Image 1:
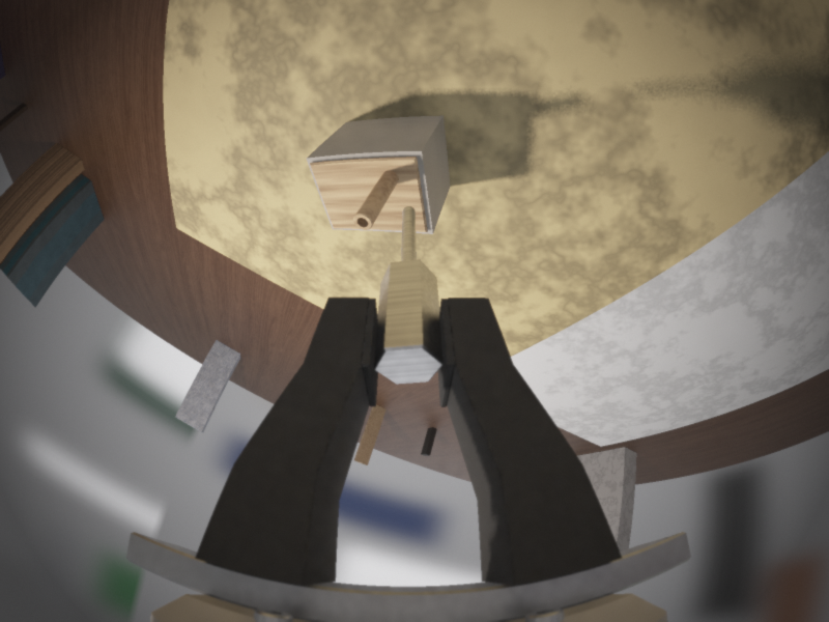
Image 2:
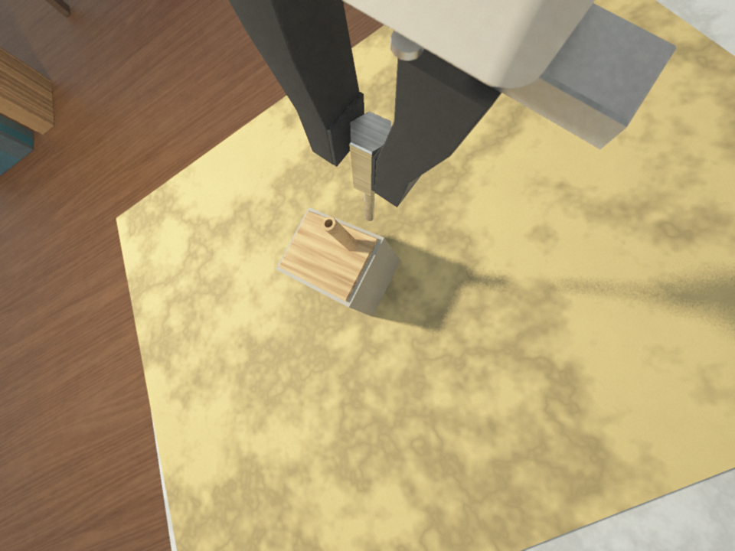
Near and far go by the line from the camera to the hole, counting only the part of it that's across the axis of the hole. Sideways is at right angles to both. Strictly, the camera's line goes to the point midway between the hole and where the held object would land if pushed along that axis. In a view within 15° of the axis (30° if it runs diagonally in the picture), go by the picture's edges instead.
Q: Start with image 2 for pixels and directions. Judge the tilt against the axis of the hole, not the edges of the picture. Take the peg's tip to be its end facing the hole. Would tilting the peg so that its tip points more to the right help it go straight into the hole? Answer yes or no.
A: yes

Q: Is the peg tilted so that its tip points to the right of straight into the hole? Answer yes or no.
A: no

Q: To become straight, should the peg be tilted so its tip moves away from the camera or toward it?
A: It should be tilted so its tip moves toward the camera.

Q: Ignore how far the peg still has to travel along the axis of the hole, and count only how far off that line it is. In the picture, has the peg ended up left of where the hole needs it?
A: No

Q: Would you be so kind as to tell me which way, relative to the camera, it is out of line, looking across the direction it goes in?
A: Toward the camera

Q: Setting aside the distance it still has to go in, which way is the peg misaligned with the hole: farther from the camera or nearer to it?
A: Nearer

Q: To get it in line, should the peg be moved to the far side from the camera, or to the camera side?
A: To the far side from the camera, 18.0 mm.
